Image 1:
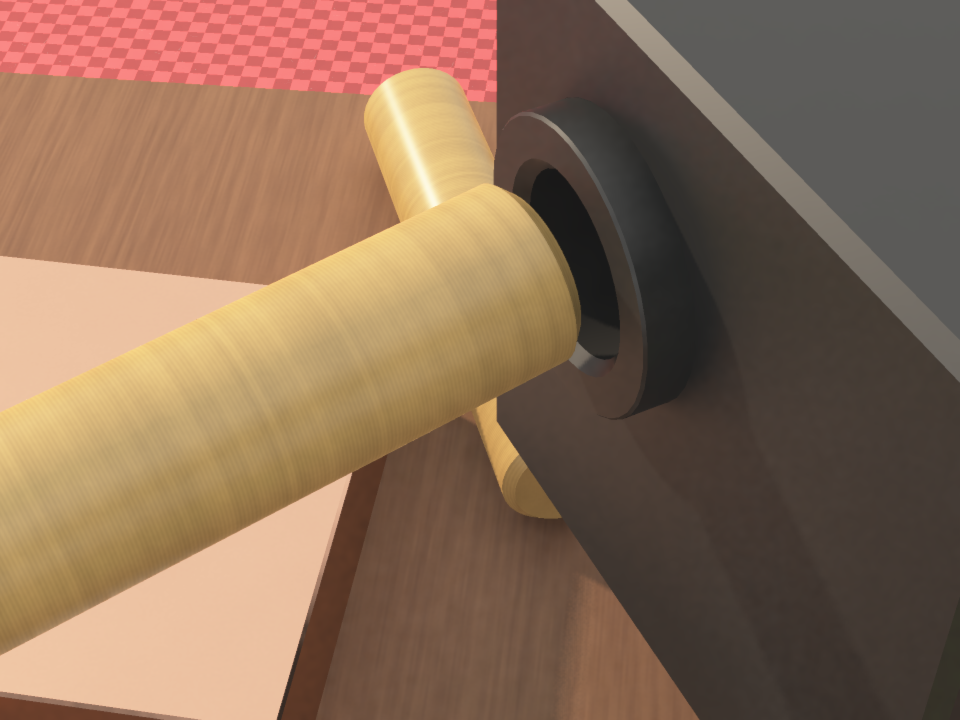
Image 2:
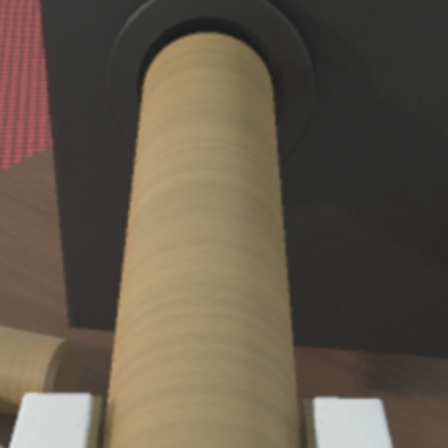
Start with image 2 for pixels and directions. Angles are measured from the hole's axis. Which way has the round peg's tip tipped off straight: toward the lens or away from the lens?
Toward the lens, by 2.7°.
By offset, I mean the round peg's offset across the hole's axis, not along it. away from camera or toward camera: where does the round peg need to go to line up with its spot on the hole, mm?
away from camera, 2.1 mm
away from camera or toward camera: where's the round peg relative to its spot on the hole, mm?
toward camera, 2.1 mm
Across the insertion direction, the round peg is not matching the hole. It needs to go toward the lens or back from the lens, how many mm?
Back from the lens, 2.1 mm.
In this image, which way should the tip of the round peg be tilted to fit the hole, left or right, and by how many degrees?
Right, 6.7 degrees
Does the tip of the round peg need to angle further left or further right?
Further right
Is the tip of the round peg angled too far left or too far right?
Too far left
